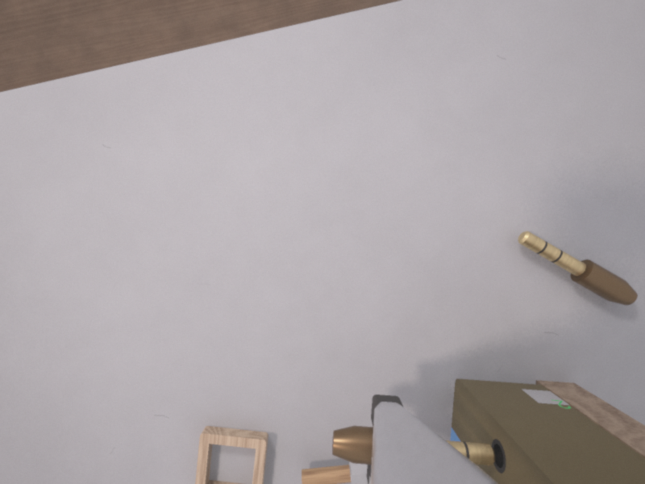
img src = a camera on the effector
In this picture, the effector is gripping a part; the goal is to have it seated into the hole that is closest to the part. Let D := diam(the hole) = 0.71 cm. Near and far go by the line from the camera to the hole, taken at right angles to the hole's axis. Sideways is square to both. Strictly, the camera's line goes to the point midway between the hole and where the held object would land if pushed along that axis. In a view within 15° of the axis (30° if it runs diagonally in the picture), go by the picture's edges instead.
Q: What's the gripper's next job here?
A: It's lined up and straight, so guide it straight in.
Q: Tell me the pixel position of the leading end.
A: [492, 454]
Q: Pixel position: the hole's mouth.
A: [498, 455]
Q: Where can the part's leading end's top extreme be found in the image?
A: [491, 447]
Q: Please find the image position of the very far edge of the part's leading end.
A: [489, 454]
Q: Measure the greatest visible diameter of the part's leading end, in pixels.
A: 15
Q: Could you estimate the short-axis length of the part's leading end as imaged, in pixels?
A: 6
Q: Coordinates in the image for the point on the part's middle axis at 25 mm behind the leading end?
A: [418, 448]
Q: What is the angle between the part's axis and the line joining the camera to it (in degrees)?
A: 66.0
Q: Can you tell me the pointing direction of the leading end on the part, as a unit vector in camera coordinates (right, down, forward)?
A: [1.00, 0.07, -0.01]
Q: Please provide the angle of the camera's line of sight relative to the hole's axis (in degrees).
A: 65.3
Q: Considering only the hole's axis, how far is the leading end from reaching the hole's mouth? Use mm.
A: 2.0 mm
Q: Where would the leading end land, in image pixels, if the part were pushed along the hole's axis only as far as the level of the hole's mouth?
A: [498, 455]
